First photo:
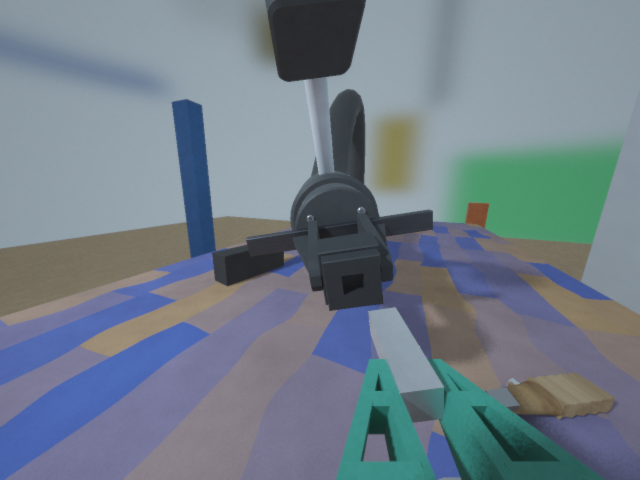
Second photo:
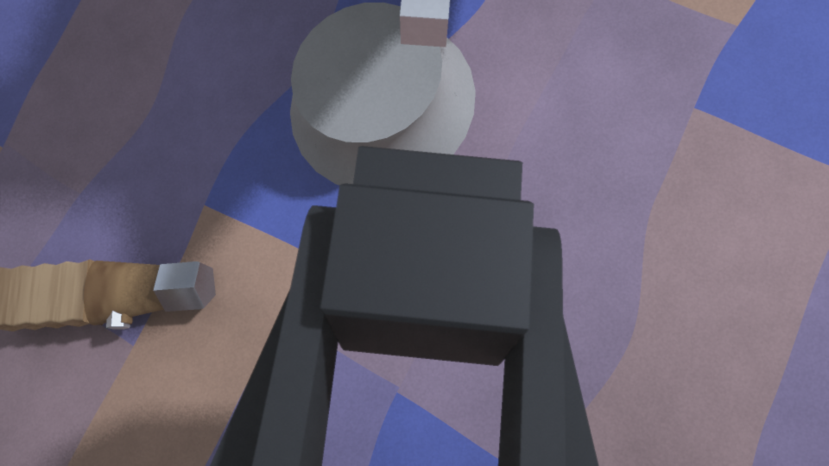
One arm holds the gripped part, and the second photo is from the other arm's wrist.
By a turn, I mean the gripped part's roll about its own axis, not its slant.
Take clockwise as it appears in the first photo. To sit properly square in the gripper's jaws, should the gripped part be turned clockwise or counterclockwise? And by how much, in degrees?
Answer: clockwise, 9 degrees
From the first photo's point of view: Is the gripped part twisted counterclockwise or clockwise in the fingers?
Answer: counterclockwise
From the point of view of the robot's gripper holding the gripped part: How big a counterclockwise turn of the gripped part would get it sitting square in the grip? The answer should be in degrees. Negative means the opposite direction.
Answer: -9
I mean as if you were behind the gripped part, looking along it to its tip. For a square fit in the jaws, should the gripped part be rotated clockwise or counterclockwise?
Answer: clockwise
